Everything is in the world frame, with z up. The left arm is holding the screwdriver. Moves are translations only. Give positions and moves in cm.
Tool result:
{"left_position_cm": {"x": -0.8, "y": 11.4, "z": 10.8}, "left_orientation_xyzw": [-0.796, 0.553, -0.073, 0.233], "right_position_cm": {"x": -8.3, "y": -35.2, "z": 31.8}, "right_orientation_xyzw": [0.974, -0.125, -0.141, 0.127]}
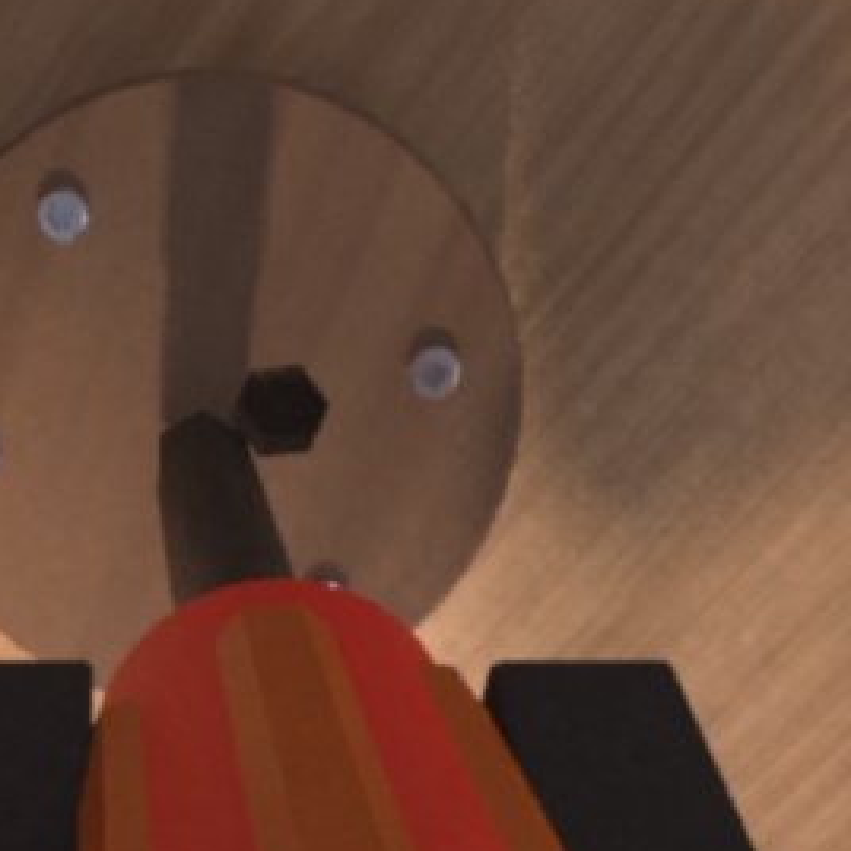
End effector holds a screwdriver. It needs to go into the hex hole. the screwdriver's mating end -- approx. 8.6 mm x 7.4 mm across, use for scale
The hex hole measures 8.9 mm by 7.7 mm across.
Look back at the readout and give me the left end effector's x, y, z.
{"x": -0.8, "y": 11.4, "z": 10.8}
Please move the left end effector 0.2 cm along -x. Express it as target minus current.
{"x": -0.2, "y": 0.0, "z": 0.0}
